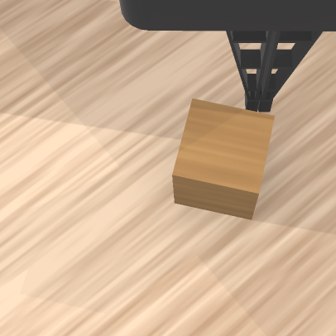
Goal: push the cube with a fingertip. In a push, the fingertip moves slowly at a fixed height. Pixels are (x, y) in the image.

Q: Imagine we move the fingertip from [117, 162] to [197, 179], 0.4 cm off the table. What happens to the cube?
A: It slides, and turns counterclockwise by about 15° (seen from above).
